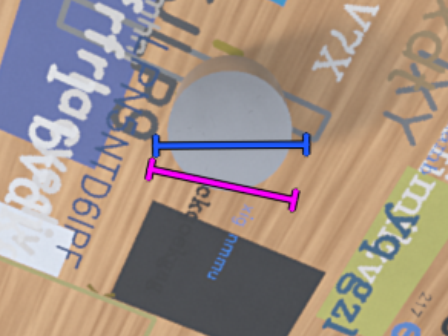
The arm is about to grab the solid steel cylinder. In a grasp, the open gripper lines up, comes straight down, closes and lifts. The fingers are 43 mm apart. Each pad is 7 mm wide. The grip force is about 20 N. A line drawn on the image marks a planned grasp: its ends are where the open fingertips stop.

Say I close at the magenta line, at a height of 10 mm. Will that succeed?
No.
